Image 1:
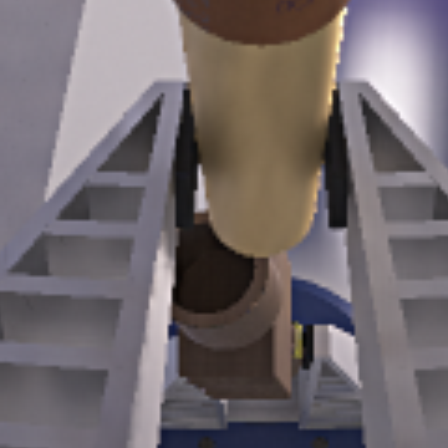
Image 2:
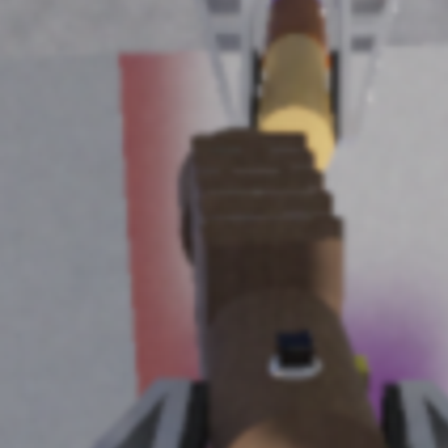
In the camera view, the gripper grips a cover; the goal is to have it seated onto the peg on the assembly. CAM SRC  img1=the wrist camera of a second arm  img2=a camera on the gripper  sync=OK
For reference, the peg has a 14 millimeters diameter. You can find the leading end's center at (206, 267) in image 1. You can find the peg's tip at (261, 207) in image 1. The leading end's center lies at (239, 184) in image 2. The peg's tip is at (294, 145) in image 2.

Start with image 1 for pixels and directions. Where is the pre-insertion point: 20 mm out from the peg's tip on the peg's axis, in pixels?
(261, 248)

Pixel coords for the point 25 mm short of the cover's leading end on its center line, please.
(231, 303)

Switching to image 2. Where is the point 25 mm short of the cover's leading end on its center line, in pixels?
(253, 250)

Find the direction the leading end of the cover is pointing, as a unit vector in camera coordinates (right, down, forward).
[-0.10, -0.29, 0.95]

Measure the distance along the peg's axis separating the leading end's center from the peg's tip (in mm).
25 mm

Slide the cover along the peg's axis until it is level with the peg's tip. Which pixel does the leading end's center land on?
(246, 135)

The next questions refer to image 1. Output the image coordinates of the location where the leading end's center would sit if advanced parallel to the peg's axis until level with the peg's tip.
(196, 219)

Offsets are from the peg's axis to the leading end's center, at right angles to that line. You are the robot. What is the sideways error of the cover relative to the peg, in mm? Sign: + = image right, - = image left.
-9 mm

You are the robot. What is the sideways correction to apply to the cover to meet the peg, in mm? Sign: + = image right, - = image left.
+9 mm

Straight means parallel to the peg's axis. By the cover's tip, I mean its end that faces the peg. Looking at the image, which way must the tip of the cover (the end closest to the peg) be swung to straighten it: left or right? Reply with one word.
right

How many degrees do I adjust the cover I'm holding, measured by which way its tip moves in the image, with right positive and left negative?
7°

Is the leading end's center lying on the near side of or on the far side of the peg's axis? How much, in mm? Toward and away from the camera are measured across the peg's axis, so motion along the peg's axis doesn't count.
Near side, 1 mm

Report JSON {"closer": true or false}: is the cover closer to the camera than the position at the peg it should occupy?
{"closer": true}
